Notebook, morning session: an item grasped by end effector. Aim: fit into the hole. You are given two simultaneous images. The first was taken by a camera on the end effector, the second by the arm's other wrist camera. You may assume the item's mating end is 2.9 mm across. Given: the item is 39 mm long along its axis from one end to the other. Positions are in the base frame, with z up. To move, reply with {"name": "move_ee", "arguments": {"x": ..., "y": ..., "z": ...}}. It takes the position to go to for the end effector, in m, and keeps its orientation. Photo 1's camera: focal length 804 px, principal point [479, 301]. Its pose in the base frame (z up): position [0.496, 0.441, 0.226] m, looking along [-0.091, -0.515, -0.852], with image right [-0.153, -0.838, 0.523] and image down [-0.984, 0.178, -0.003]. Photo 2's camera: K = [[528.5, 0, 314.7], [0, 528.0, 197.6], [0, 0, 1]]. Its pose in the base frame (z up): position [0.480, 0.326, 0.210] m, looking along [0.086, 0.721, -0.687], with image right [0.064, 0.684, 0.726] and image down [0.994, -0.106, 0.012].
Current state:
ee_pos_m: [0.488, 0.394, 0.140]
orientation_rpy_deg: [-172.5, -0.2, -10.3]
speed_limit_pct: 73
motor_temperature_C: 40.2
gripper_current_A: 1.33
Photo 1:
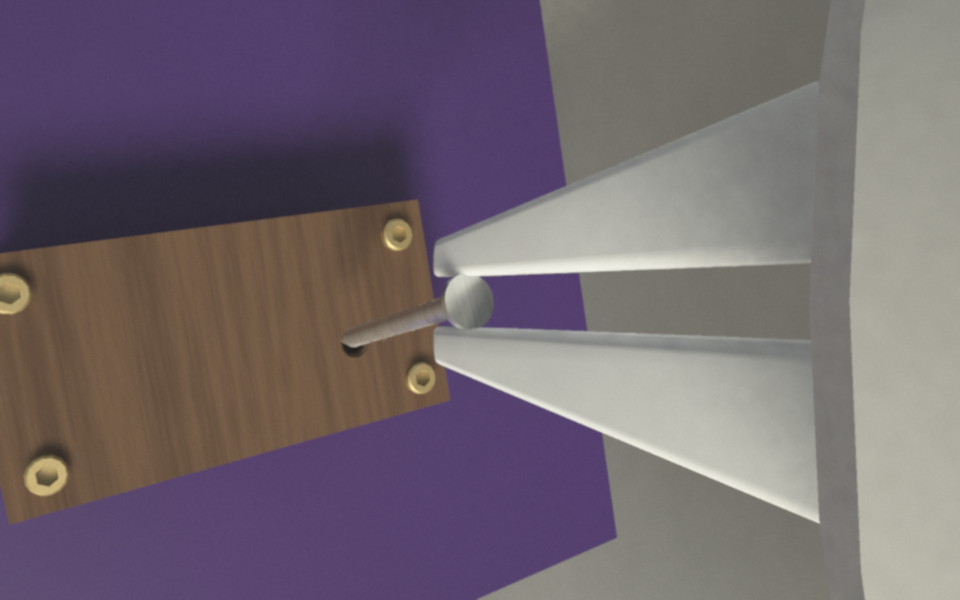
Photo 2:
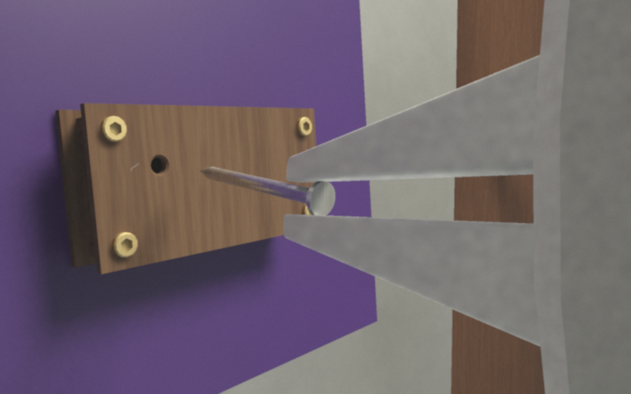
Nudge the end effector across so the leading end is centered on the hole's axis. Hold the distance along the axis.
{"name": "move_ee", "arguments": {"x": 0.486, "y": 0.389, "z": 0.140}}
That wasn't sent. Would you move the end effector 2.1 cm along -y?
{"name": "move_ee", "arguments": {"x": 0.488, "y": 0.373, "z": 0.140}}
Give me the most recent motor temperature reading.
40.2 C
